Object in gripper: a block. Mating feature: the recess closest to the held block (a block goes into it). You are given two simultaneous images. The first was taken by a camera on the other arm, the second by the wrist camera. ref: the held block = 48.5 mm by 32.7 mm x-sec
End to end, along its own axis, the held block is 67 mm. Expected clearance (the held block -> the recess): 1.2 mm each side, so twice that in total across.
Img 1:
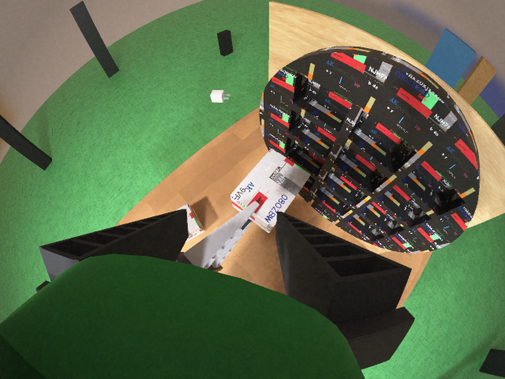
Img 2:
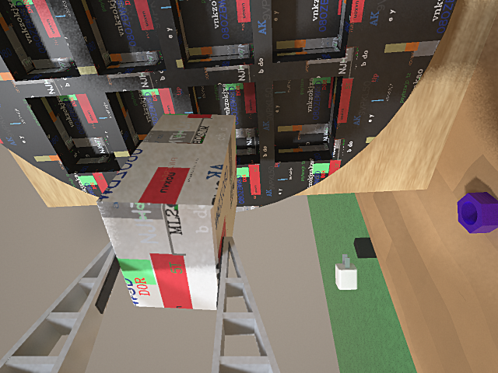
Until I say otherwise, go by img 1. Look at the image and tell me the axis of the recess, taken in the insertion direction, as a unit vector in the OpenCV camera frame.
[0.67, -0.70, 0.26]
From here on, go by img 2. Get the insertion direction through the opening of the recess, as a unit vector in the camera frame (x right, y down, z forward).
[0.01, -0.64, 0.77]
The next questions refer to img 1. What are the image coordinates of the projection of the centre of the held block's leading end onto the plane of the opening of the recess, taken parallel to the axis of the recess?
[303, 152]
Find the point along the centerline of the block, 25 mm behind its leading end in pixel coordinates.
[275, 184]
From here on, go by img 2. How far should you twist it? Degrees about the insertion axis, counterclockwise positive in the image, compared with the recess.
+4.2
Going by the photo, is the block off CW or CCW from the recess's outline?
It's off 4.2° CW.
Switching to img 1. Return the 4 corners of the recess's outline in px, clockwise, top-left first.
[287, 136], [324, 162], [316, 177], [284, 153]
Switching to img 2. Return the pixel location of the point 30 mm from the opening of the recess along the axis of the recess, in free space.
[223, 158]
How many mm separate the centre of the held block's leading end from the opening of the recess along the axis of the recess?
27.7 mm
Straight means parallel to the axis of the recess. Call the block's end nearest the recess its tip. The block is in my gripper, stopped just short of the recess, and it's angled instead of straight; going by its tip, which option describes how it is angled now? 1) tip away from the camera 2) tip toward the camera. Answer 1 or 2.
1
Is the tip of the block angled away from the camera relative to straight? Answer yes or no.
yes
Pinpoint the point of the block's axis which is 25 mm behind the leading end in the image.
[193, 188]
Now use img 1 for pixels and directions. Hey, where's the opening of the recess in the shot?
[302, 157]
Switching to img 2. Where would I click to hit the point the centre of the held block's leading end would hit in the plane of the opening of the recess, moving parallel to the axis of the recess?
[210, 132]
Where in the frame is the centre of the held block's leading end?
[204, 160]
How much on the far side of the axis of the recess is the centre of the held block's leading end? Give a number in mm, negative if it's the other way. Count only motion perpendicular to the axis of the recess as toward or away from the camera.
4.6
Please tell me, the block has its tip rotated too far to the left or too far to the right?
Too far to the right.
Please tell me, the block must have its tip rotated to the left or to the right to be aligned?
To the left.
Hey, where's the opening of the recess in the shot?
[227, 128]
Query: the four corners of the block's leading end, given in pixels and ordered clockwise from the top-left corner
[166, 114], [233, 116], [235, 198], [179, 196]
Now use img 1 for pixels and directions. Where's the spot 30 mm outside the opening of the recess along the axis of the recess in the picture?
[287, 174]
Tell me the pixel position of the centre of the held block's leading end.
[288, 167]
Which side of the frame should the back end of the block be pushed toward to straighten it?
Left
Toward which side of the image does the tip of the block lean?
Left
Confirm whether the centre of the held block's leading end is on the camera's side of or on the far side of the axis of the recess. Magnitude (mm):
9.4 mm to the camera's side
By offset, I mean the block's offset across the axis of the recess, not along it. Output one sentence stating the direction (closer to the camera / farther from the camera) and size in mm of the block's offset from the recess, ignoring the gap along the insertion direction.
The block is 9.4 mm closer to the camera.
